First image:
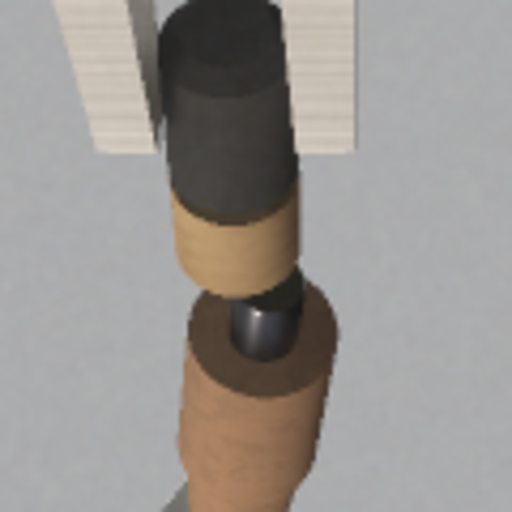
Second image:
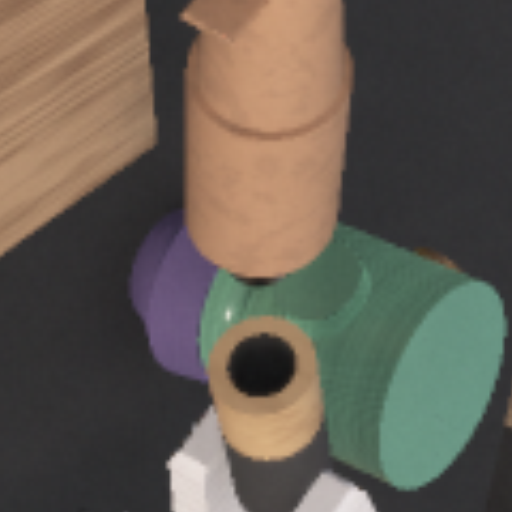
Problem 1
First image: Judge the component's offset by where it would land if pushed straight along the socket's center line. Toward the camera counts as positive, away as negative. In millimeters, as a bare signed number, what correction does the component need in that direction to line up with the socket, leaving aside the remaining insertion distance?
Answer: 3.7

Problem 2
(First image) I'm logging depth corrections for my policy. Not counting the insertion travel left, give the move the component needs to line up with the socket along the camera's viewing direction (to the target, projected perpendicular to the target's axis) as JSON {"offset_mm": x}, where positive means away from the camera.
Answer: {"offset_mm": -3.7}

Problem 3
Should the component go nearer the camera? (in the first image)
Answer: Yes

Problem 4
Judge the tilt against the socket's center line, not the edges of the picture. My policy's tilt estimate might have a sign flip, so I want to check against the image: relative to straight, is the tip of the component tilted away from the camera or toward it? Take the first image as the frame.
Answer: The tip is tilted toward the camera.

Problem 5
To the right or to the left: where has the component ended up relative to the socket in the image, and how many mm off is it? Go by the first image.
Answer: To the right, 2.2 mm

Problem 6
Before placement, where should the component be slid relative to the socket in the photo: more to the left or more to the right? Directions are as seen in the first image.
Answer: It should be slid more to the left.

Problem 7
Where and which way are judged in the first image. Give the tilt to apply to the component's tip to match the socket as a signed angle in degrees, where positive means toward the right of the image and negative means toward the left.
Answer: -5.1°

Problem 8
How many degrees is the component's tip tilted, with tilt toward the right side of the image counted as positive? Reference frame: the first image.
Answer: 5.1°
